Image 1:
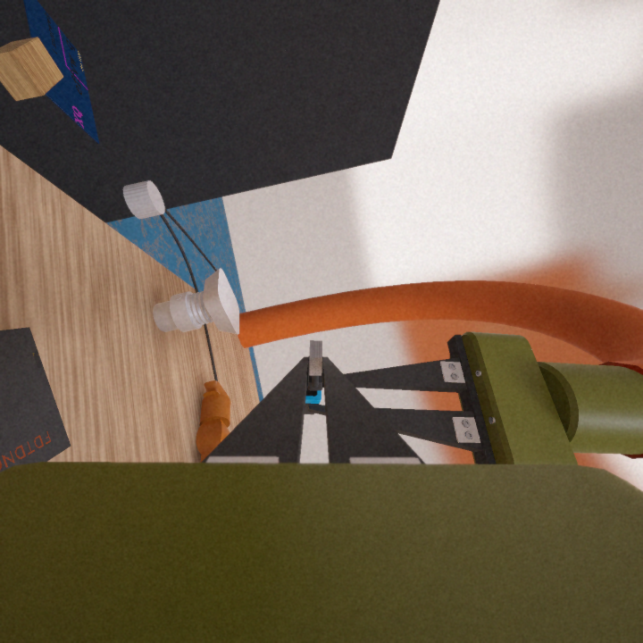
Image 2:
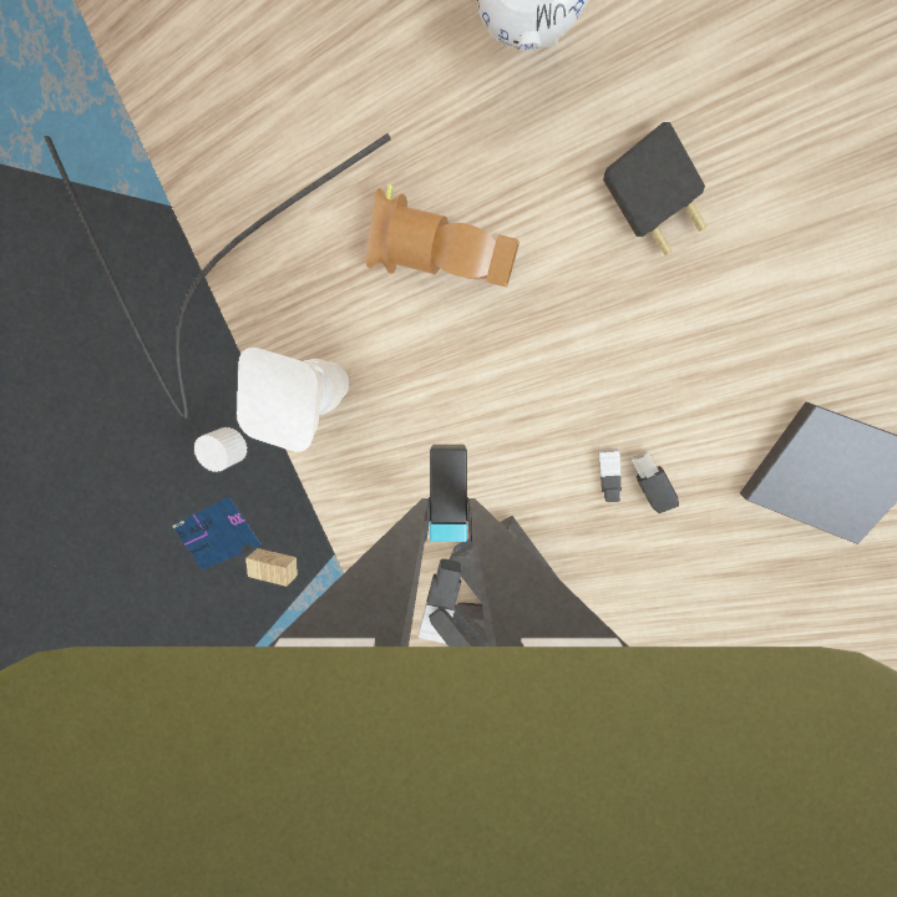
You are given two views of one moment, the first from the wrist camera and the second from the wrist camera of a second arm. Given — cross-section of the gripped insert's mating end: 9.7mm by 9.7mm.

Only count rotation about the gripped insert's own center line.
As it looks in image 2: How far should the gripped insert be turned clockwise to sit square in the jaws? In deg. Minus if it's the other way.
0.0
